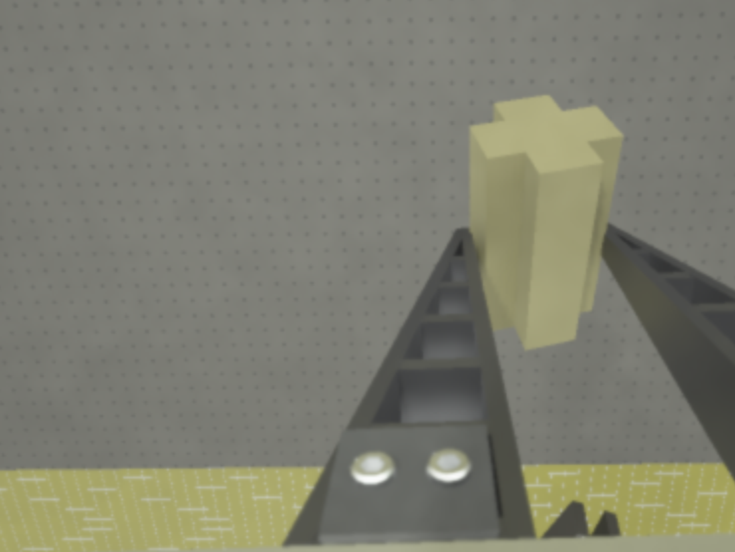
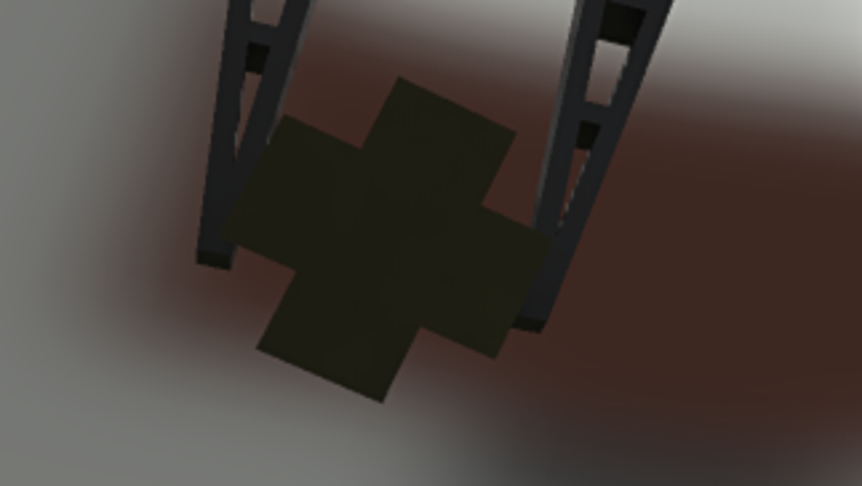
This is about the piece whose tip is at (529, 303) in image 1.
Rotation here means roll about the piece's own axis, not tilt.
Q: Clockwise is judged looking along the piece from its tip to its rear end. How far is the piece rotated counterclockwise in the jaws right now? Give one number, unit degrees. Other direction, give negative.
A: -12

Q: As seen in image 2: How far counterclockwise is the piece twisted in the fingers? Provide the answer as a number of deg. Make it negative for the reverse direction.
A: -12

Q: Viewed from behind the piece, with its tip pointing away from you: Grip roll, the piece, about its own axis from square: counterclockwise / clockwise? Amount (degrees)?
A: Counterclockwise, 12 degrees

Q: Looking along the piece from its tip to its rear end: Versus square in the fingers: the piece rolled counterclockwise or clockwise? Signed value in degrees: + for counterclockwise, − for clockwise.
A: -12

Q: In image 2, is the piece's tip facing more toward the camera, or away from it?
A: Toward
